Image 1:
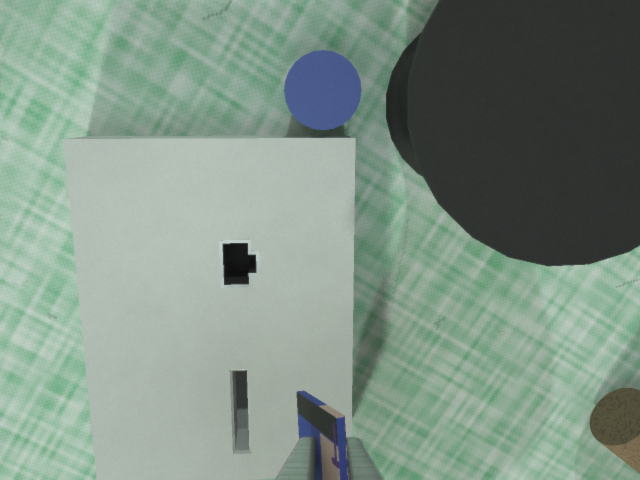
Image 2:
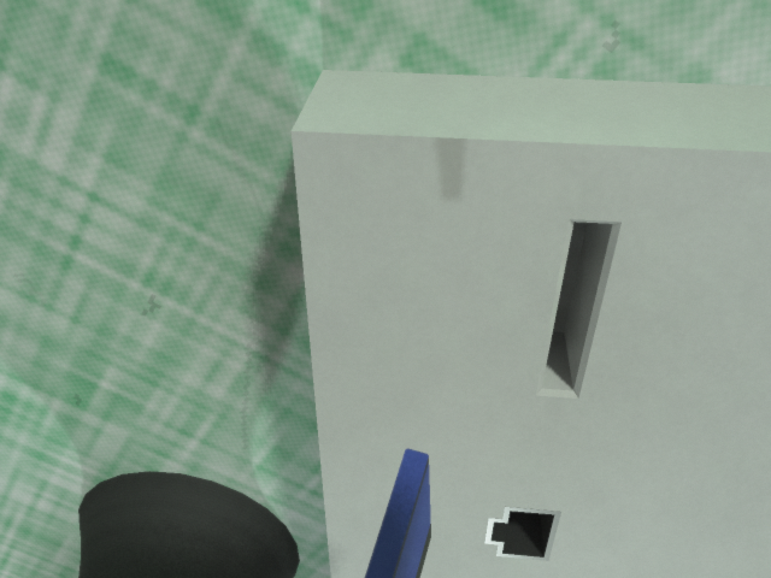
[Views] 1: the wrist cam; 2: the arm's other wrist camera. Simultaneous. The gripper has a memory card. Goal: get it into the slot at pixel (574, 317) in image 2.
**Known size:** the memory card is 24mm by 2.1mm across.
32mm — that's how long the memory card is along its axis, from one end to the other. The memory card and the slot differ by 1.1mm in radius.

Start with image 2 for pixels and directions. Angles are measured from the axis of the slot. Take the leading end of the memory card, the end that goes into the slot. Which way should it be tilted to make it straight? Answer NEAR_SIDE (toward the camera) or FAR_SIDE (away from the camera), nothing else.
FAR_SIDE
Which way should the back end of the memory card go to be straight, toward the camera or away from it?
Toward the camera, by 16°.
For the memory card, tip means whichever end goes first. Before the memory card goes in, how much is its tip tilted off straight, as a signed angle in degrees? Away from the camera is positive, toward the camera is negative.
-16°
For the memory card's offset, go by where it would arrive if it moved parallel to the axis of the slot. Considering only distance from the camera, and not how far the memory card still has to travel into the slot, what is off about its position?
It is too far from the camera
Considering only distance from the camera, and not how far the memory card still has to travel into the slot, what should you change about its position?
Move it closer to the camera
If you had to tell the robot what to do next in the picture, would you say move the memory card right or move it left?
I'd say move it right.
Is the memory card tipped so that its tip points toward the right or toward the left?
Its tip points toward the right.
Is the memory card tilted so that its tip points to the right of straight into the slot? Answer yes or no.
yes
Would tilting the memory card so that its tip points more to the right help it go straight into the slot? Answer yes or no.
no
